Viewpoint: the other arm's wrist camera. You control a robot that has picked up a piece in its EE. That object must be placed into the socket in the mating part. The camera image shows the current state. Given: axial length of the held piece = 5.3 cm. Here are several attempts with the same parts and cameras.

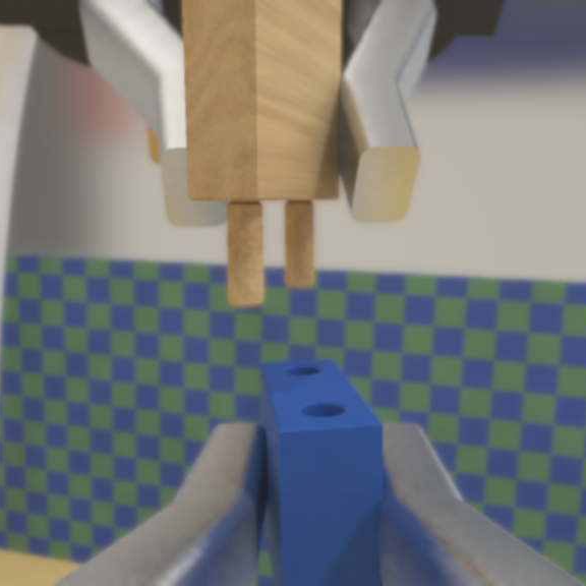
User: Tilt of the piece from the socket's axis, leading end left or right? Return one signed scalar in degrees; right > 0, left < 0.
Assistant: -1
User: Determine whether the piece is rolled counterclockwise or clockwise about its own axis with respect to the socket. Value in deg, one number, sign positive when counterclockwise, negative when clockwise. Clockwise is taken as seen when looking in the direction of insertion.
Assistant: -29
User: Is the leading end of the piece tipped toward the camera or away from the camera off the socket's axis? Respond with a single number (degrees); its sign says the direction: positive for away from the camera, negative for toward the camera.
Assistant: 1
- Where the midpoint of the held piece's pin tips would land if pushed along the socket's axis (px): (277, 381)
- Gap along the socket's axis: 15.0 mm

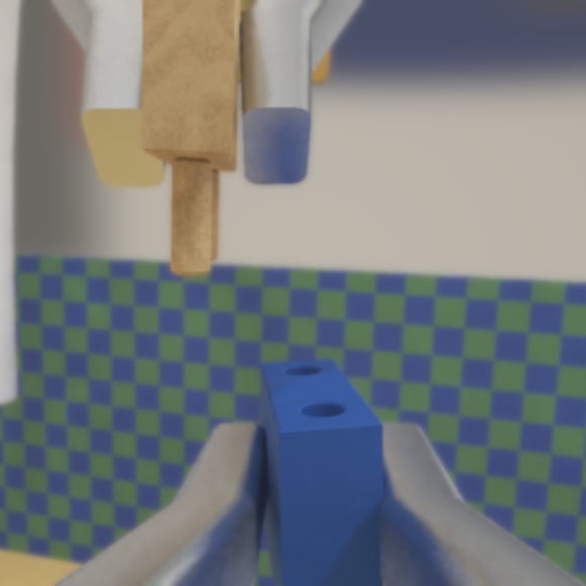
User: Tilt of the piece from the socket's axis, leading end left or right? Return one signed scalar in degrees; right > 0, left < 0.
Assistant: -3
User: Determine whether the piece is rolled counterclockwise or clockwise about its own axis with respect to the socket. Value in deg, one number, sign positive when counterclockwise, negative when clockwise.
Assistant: -3
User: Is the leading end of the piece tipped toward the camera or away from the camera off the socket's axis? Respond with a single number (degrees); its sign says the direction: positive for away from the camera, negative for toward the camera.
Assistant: 0
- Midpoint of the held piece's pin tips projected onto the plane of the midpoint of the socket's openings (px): (203, 395)
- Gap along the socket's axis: 20.7 mm

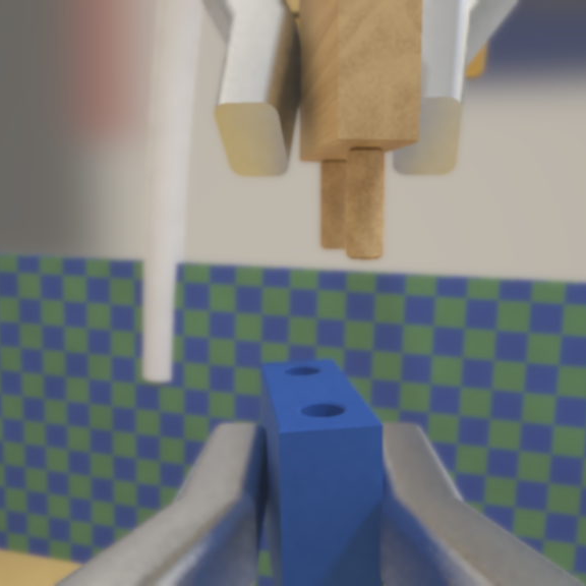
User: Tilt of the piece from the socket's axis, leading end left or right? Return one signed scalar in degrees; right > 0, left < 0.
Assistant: -1
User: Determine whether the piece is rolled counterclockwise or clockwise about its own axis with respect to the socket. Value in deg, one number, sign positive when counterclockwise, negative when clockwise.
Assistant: 0
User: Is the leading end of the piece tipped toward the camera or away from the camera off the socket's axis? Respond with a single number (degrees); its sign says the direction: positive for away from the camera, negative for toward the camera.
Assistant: 0
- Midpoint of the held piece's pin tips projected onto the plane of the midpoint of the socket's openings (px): (349, 385)
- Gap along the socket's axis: 21.9 mm

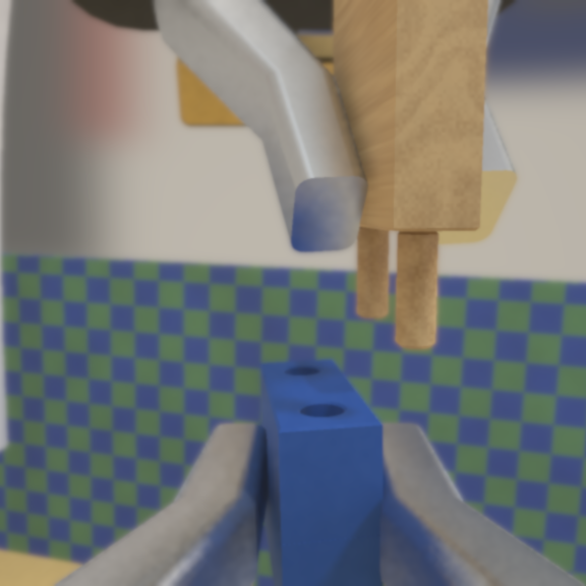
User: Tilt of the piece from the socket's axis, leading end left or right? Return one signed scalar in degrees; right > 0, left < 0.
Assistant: -1
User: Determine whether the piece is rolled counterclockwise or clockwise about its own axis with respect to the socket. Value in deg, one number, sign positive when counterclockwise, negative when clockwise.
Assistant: 1
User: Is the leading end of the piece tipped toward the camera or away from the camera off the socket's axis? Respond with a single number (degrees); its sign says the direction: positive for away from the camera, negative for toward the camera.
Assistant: 0
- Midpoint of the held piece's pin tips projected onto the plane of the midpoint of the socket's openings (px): (391, 398)
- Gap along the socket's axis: 10.8 mm
